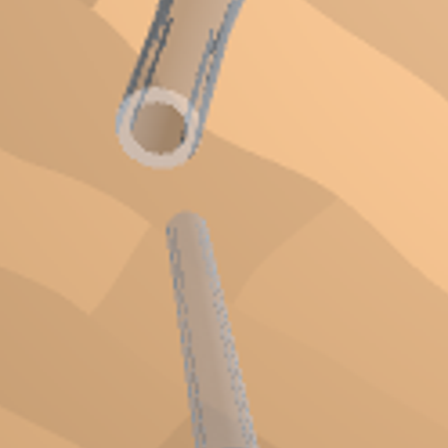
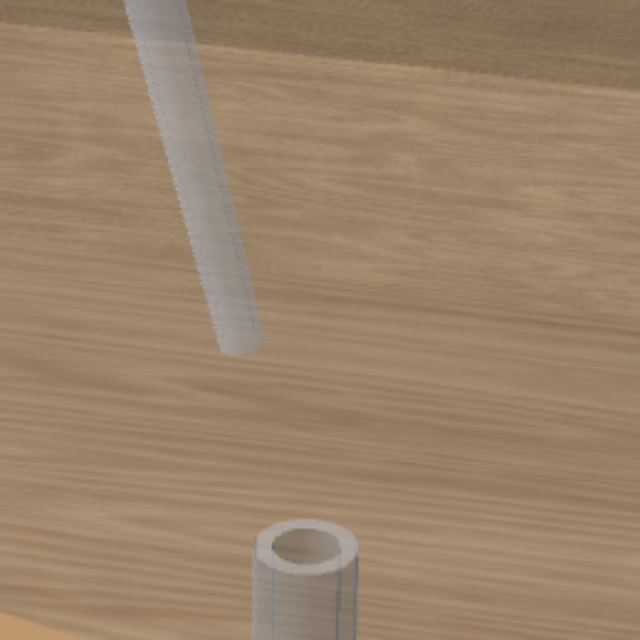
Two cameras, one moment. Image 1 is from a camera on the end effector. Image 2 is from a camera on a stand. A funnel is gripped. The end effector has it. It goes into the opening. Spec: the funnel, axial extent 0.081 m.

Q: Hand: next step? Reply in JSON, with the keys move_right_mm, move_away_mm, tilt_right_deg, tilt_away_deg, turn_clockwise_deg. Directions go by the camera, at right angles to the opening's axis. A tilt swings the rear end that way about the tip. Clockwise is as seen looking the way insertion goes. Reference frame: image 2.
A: {"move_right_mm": 7.4, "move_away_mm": 0.2, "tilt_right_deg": 13, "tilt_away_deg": 0, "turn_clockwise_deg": 0}
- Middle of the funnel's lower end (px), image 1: [186, 229]
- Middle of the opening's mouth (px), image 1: [158, 128]
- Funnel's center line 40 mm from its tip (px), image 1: [222, 425]
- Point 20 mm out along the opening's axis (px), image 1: [136, 196]
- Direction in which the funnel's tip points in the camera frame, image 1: [-0.11, -0.63, 0.77]
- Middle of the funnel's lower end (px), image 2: [242, 343]
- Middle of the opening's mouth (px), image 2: [306, 546]
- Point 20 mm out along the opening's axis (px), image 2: [308, 395]
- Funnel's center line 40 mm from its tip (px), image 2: [156, 6]
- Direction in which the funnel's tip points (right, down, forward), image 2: [0.20, 0.81, 0.55]
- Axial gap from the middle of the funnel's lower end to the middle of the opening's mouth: 26.6 mm
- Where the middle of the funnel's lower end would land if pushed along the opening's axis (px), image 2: [242, 547]
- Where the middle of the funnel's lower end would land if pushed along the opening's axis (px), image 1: [211, 135]
